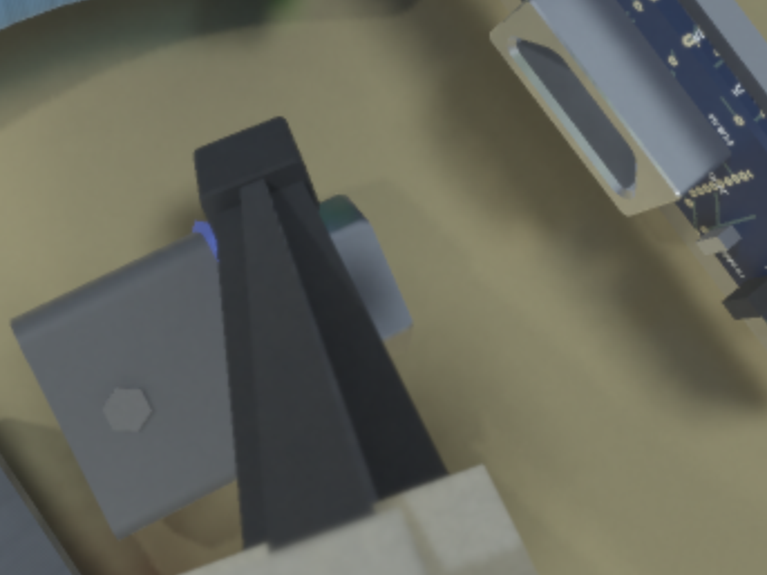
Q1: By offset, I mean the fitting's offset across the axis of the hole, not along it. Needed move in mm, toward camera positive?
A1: 2.9 mm

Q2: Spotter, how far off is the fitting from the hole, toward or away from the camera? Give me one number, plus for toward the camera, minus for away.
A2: -2.9 mm

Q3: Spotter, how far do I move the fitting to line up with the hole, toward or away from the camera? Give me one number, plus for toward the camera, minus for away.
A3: +2.9 mm

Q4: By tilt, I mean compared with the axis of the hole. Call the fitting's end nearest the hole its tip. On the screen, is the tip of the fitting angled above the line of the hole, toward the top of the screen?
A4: No

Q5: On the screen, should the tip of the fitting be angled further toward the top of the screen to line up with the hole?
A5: Yes

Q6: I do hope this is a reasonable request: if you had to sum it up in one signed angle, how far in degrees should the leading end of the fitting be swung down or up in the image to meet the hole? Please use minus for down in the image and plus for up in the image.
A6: +11.7°
